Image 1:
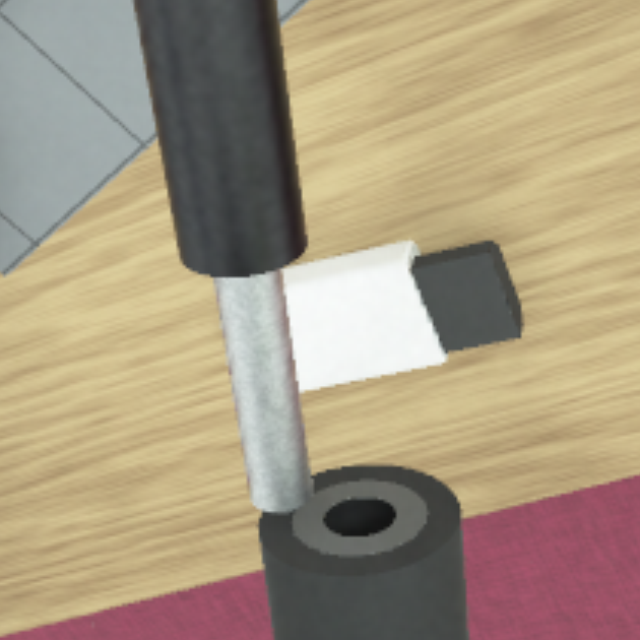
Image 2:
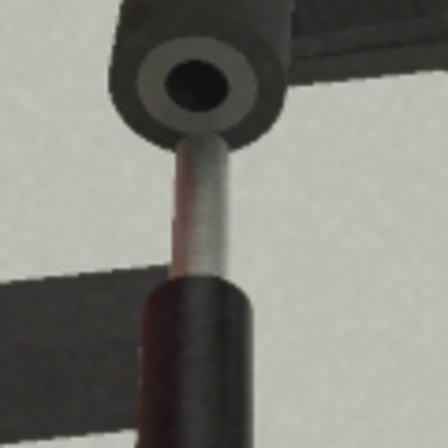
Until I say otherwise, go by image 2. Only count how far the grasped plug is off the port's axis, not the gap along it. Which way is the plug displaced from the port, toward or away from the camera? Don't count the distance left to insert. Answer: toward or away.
away
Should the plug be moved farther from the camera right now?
No
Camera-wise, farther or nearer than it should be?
Farther
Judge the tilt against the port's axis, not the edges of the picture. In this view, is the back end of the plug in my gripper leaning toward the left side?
No
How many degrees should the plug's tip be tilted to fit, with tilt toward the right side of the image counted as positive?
3°
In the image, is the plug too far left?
No
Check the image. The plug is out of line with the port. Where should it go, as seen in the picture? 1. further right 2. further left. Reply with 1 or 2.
2
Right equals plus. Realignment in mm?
-1.0 mm
